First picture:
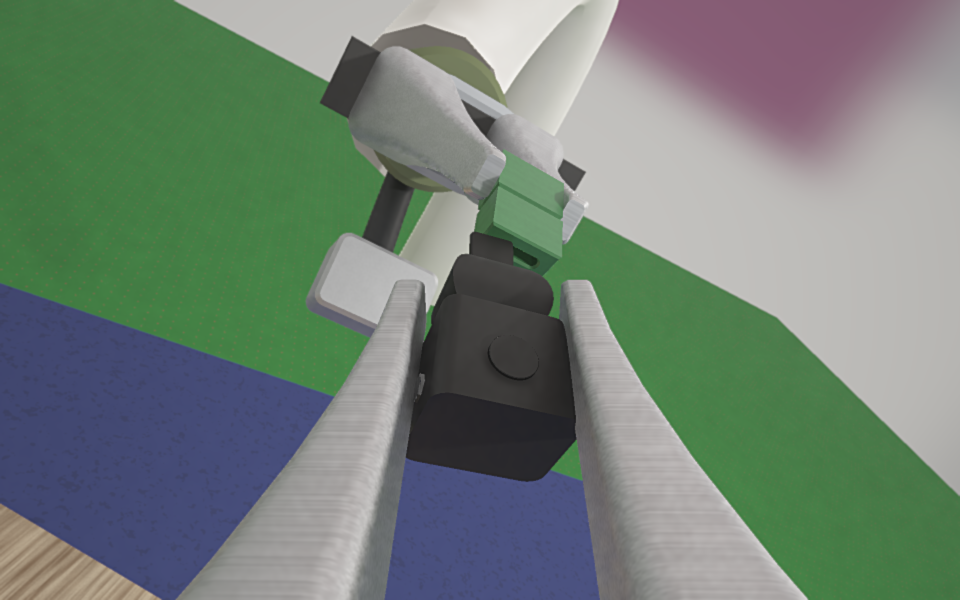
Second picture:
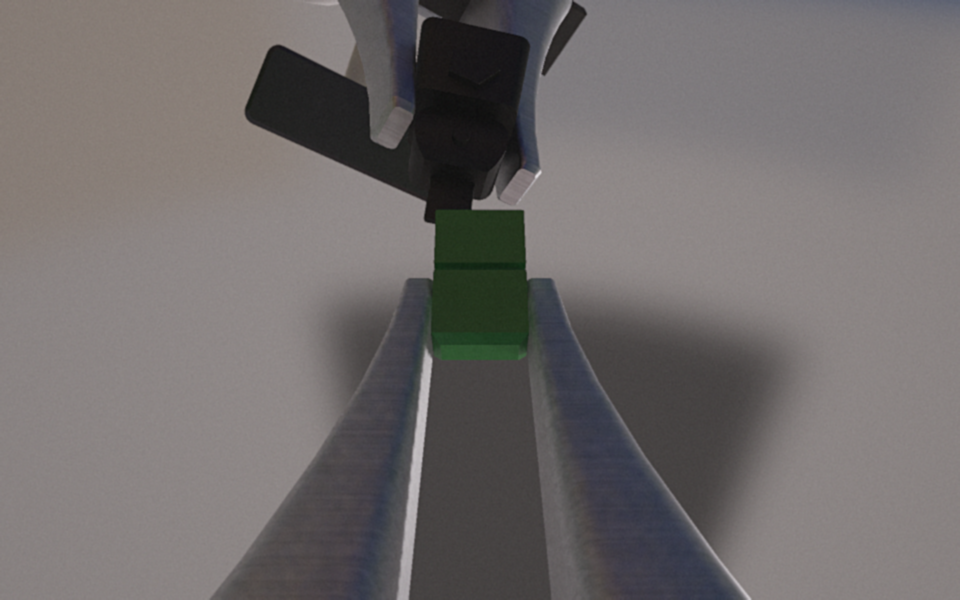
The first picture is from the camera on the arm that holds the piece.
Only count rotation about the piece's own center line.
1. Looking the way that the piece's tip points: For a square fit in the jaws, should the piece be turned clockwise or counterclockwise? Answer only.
counterclockwise
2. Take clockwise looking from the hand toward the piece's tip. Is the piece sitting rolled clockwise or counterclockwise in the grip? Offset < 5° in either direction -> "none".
clockwise
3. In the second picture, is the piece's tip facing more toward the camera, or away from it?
toward
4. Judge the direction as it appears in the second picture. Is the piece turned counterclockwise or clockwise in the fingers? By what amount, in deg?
counterclockwise, 20°
